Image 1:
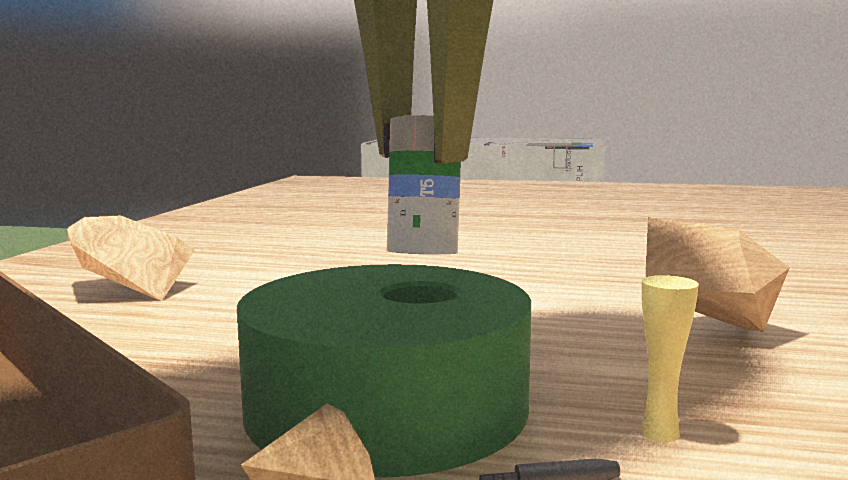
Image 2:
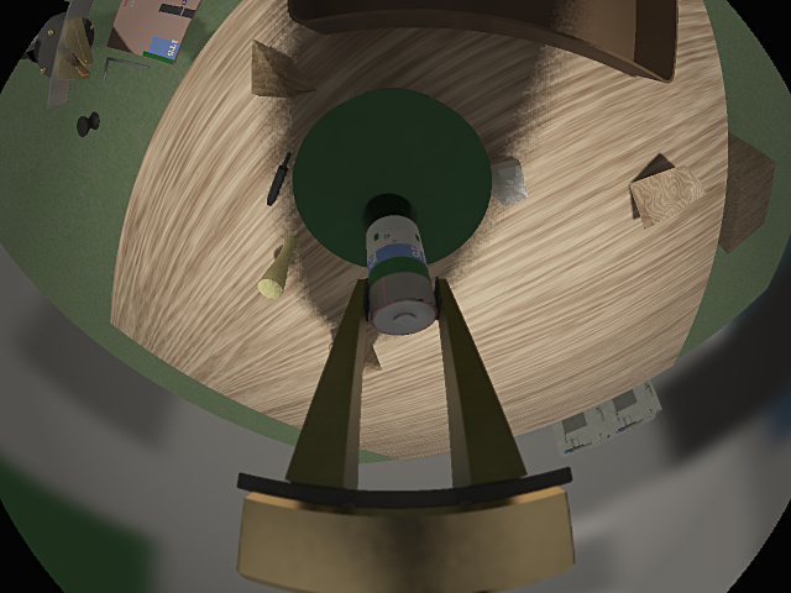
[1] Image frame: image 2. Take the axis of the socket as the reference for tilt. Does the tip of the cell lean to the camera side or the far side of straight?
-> It leans to the camera side, by 7°.

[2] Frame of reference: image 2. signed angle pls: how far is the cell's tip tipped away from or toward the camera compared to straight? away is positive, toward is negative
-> -7°

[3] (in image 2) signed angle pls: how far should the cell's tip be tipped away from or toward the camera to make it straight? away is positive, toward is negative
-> +7°

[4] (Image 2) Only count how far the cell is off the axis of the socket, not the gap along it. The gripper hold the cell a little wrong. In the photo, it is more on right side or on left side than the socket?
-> Right side

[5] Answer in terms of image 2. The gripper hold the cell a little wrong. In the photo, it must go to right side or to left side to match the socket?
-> Left side

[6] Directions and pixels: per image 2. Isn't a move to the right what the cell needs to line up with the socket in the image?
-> No

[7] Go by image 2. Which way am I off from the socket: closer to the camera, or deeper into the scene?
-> Deeper into the scene.

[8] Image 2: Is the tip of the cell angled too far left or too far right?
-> Too far left
